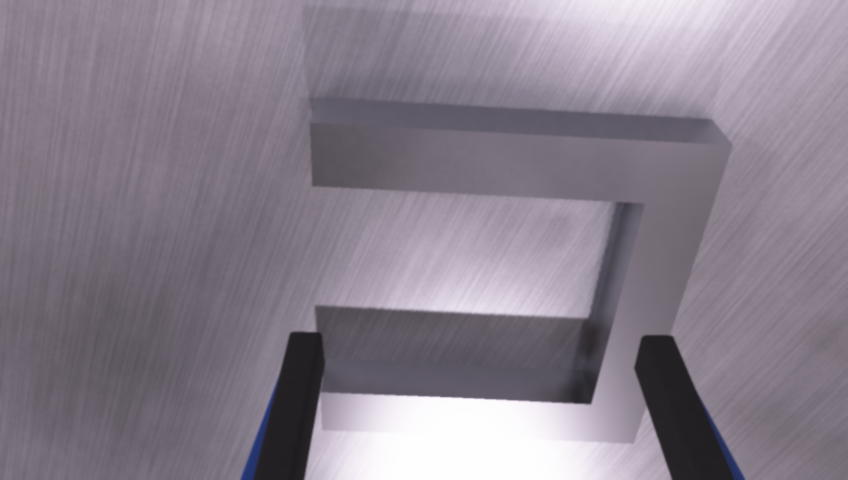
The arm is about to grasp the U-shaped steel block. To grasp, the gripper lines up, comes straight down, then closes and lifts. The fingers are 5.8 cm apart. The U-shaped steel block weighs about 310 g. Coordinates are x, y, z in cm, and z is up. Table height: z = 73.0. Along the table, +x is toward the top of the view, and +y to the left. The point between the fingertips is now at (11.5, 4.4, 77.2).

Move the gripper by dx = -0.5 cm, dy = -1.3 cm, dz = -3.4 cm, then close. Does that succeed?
No.

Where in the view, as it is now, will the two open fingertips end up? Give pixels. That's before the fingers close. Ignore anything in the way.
(401, 262) and (654, 265)

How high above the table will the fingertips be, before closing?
0.8 cm
